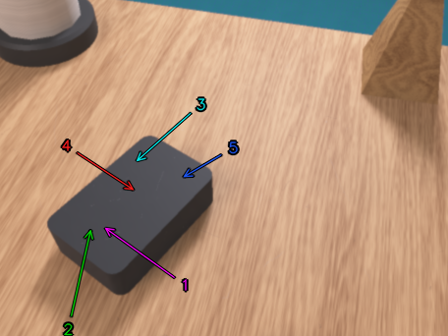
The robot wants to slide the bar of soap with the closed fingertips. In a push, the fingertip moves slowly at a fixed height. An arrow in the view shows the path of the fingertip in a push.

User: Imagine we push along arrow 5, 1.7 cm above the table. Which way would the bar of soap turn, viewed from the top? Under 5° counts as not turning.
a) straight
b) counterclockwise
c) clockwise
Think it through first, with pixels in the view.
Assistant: The push goes from [221, 155] to [184, 176].
In the view, it goes mostly left.
The center of mass is at [136, 209]. Projected to the push's height, it's at [135, 205].
The push's line passes through the center of mass.
Pushing left, through the center of mass, slides it with almost no turn.
Answer: a
